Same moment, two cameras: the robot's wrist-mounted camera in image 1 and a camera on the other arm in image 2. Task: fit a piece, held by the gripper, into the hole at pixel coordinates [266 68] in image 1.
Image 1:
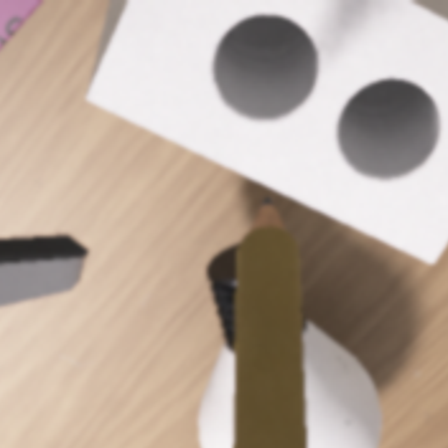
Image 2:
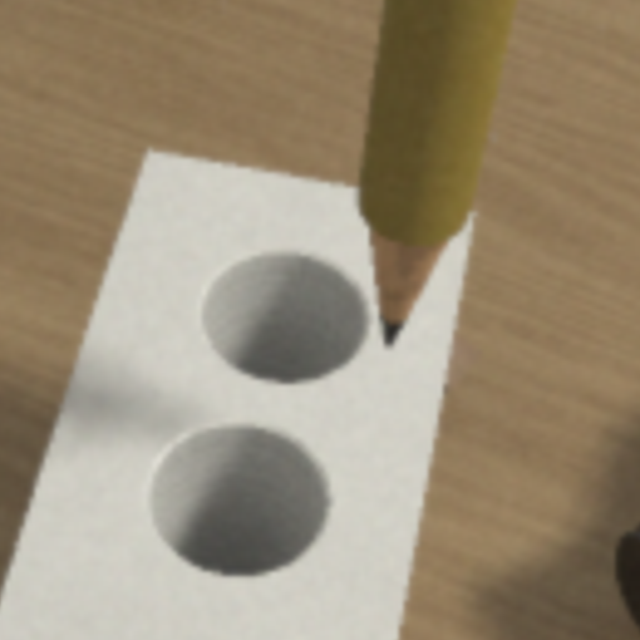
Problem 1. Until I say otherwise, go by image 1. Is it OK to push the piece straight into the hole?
Not yet. Move the piece 12.3 mm towards the camera. Then guide it straight in.
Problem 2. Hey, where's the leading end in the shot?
[267, 199]
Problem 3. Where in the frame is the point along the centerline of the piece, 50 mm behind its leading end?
[269, 378]
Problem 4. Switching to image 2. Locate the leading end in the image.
[388, 343]
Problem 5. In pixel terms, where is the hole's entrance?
[238, 496]
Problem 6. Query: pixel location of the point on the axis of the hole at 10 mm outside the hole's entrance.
[242, 435]
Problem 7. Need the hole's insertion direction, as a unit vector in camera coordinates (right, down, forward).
[-0.06, 0.48, 0.88]
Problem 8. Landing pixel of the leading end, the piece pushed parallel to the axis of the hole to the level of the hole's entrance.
[366, 467]
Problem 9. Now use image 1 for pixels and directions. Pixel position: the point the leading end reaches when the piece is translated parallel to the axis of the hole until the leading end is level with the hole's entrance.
[267, 146]
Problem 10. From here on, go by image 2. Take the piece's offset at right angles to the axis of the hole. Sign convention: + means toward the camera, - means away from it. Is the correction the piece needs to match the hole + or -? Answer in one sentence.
The correction is +.
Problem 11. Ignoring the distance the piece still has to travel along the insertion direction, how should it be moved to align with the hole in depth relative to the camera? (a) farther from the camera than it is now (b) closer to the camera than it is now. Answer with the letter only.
b
